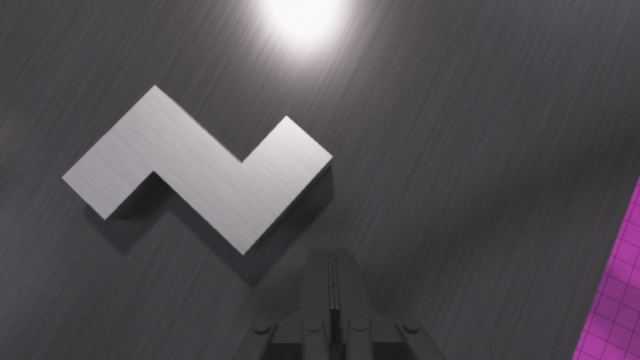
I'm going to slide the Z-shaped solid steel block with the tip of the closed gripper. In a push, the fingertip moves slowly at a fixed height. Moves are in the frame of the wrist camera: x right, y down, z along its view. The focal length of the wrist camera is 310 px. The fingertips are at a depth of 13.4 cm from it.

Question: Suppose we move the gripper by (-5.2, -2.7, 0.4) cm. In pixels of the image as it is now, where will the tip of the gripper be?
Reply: (214, 206)

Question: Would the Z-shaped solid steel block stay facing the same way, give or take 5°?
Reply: No.
